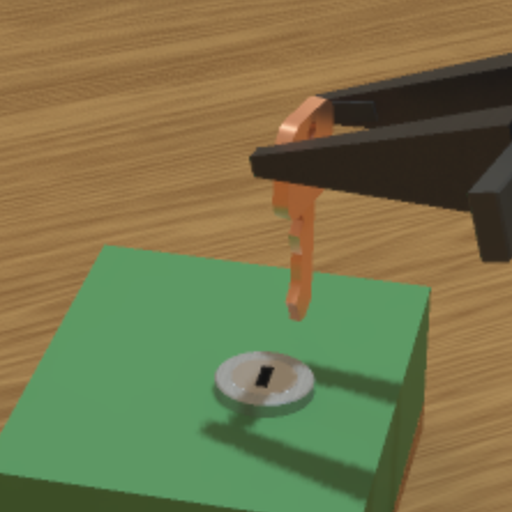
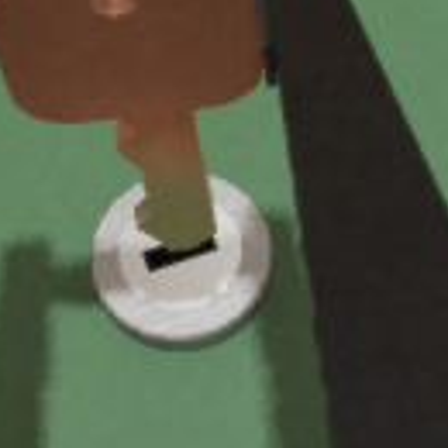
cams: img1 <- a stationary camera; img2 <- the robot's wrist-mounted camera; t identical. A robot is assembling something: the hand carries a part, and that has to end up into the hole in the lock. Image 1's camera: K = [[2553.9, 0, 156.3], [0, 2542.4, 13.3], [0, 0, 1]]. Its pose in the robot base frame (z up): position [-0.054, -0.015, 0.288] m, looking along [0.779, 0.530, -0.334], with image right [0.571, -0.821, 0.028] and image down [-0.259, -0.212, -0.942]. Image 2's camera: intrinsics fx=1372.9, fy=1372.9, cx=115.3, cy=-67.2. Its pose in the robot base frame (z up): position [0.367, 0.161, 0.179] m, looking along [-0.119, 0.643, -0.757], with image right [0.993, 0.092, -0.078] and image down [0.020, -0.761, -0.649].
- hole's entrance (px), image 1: (264, 376)
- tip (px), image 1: (297, 317)
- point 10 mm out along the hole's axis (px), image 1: (265, 335)
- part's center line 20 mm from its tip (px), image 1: (300, 233)
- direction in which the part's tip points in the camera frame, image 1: [-0.01, 0.91, 0.41]
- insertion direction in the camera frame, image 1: [-0.01, 0.91, 0.41]
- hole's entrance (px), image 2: (180, 250)
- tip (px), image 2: (180, 239)
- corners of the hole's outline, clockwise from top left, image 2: (141, 251), (211, 228), (218, 249), (148, 273)
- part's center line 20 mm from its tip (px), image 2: (154, 139)
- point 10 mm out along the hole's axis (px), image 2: (169, 209)
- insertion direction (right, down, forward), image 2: [0.16, 0.63, 0.76]
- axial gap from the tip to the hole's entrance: 15.4 mm
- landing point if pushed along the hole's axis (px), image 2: (197, 302)
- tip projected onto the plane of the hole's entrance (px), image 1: (295, 381)
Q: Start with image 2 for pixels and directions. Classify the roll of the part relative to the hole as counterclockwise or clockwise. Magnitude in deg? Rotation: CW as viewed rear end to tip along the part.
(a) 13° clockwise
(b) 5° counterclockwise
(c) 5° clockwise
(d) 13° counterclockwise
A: a
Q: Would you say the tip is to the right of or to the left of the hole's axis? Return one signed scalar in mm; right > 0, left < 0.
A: 0.4
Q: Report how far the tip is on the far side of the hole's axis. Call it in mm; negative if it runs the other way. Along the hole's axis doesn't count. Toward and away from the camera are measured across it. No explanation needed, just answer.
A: -6.6
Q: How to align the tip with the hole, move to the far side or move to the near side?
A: far side
